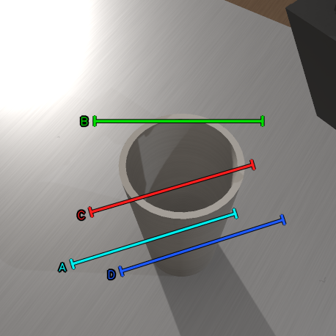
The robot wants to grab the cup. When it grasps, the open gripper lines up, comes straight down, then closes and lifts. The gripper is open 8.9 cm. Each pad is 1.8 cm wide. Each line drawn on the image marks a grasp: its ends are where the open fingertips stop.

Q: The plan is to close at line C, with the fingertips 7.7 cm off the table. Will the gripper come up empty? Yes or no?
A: No
